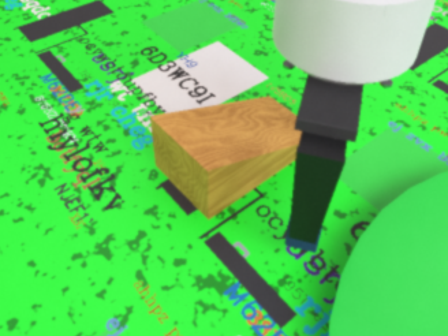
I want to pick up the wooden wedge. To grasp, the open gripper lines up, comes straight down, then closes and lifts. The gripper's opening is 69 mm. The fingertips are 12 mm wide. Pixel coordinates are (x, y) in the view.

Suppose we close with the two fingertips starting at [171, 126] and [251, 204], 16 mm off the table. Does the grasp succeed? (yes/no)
yes
